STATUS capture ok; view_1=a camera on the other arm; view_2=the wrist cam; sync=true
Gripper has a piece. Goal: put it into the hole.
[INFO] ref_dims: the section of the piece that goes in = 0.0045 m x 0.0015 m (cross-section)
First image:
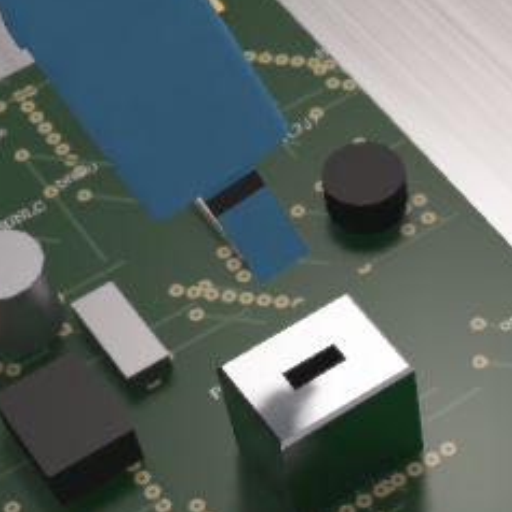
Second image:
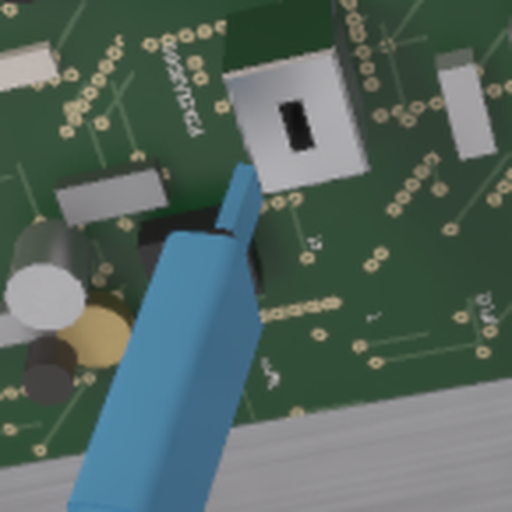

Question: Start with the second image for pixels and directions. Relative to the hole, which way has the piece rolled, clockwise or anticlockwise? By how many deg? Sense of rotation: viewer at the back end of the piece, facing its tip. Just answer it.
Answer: Clockwise, 8°
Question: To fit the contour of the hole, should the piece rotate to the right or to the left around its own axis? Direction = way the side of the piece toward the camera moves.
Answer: Left
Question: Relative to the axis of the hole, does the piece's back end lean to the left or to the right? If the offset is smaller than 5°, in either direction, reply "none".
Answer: Left
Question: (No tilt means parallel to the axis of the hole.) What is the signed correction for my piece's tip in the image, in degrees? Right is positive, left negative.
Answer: -14°
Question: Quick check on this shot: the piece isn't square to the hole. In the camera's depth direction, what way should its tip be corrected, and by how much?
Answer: Away from the camera, 17°
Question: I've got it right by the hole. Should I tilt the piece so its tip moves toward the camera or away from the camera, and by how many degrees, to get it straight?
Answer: Tip away from the camera, 17°
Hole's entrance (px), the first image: (314, 366)
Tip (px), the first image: (282, 263)
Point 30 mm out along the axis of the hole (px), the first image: (263, 106)
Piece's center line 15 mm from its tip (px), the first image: (186, 122)
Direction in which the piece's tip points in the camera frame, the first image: [0.37, 0.57, 0.73]
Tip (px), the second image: (251, 181)
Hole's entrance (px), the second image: (296, 126)
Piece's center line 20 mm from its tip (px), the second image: (185, 369)
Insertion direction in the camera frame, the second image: [0.14, -0.49, 0.86]
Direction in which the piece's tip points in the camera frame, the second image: [0.34, -0.70, 0.63]
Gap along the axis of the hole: 9.0 mm
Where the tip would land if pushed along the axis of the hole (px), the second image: (252, 129)
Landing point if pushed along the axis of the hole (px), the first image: (296, 332)
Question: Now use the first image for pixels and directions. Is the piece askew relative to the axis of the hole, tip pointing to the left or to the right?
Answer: Right
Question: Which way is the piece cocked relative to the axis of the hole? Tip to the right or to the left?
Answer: Right
